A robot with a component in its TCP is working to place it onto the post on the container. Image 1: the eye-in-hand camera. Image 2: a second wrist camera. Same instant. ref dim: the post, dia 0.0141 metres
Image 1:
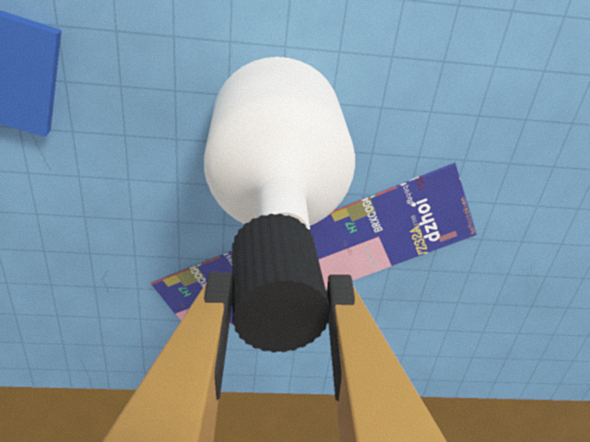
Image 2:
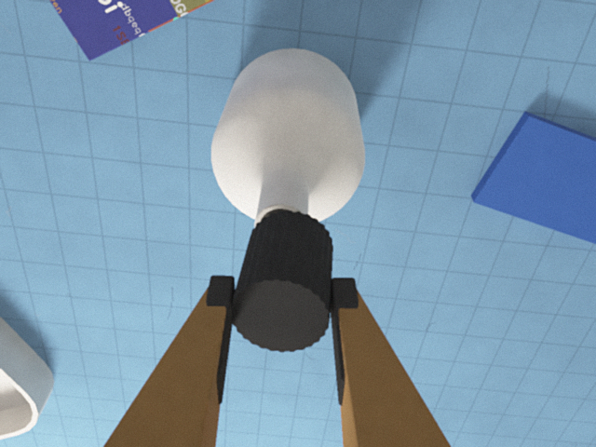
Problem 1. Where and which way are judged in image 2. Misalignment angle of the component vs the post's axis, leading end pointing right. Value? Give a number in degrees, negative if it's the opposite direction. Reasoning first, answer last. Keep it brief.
Leading end at [291, 245]
20 mm back along its center line: [282, 300]
If it were straight, that would be at [287, 299]
The difference has a component of 5.0 px left
At about 4.54 px/mm, that's 5.0 / 4.54 = 1.1 mm
Its back end leans asin(1.1 / 20) = 3° that way, so its leading end points right
So: 3
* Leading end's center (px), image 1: [273, 248]
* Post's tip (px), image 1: [283, 233]
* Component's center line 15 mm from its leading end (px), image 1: [278, 286]
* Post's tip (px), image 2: [281, 227]
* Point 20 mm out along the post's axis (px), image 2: [276, 276]
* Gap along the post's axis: 7.3 mm
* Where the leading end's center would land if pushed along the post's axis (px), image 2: [292, 229]
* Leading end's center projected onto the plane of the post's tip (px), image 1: [272, 231]
